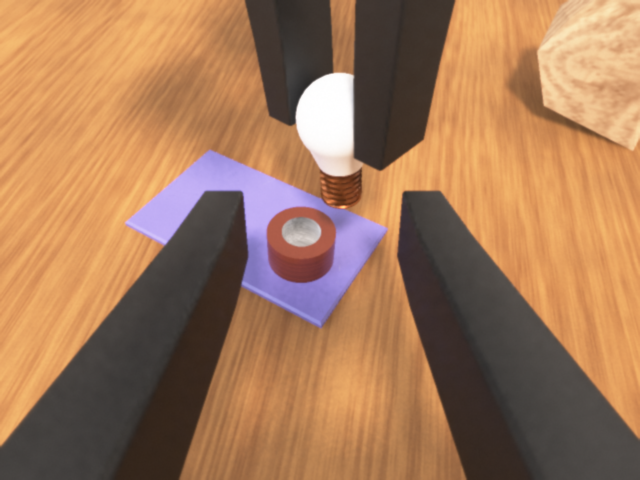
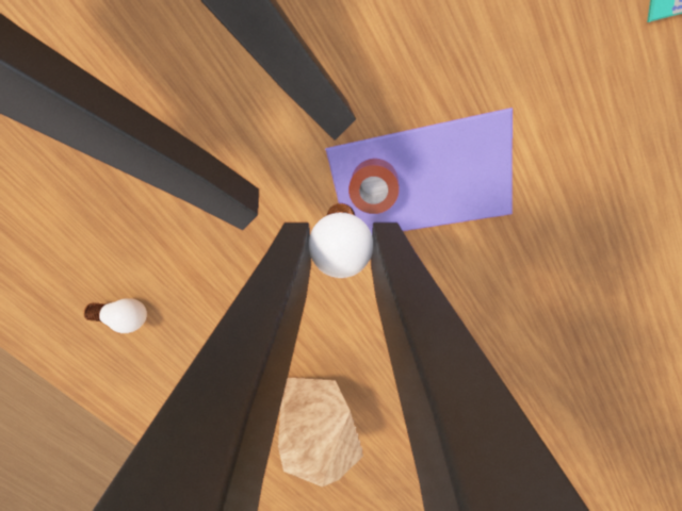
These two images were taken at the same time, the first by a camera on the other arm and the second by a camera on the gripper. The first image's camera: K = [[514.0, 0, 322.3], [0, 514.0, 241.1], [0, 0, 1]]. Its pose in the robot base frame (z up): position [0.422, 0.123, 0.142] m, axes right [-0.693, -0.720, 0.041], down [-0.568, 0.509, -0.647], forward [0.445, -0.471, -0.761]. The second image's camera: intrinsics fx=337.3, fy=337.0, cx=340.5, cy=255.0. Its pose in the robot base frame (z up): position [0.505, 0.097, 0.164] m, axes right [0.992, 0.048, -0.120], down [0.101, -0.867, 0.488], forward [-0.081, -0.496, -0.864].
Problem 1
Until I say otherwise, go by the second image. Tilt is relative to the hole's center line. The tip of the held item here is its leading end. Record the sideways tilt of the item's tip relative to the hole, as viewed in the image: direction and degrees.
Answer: Left, 6.8°
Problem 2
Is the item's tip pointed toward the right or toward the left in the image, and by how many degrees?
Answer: Toward the left, 6.8°
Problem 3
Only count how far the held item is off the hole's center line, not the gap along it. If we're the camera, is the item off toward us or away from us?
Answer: away from us
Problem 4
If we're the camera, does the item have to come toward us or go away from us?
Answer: toward us
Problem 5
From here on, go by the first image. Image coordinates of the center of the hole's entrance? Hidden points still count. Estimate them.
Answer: x=301, y=231
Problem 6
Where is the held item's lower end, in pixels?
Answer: x=341, y=196
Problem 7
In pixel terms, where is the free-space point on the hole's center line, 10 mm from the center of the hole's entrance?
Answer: x=301, y=210
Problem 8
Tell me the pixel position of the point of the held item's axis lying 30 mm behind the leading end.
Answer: x=338, y=103
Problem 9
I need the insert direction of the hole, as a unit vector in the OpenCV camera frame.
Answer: [-0.04, 0.65, 0.76]
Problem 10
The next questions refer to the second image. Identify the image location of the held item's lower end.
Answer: x=340, y=216
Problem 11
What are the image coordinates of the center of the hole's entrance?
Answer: x=373, y=190
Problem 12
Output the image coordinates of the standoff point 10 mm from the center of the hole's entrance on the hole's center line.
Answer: x=372, y=198
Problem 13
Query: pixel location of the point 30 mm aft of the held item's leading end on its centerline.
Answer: x=340, y=251
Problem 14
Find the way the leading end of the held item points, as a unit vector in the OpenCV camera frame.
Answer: [0.00, -0.49, 0.87]
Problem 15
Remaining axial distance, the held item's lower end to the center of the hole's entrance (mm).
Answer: 22 mm
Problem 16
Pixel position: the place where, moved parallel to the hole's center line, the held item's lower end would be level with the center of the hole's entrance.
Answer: x=346, y=197
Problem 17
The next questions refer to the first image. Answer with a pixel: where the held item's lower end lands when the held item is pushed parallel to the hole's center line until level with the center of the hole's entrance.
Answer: x=336, y=245
